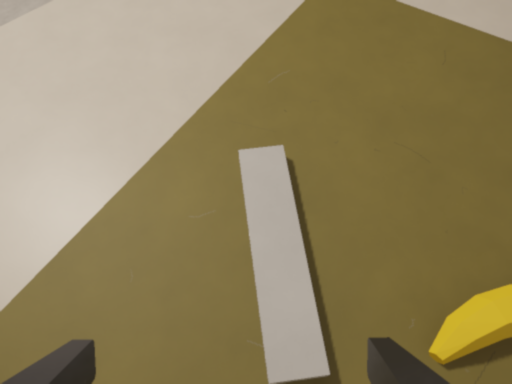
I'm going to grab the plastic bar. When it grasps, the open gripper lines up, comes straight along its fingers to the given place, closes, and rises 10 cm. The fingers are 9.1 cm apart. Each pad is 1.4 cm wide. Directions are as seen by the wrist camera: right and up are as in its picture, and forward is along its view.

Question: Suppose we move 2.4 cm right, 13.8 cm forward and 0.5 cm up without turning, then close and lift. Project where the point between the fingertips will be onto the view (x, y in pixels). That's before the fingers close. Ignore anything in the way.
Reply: (277, 264)

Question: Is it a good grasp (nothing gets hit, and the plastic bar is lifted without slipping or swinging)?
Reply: Yes.

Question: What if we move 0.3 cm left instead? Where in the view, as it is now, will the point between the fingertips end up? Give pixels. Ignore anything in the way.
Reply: (223, 356)

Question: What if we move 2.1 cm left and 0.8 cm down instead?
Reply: (168, 379)

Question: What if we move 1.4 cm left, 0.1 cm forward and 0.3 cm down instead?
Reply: (190, 363)
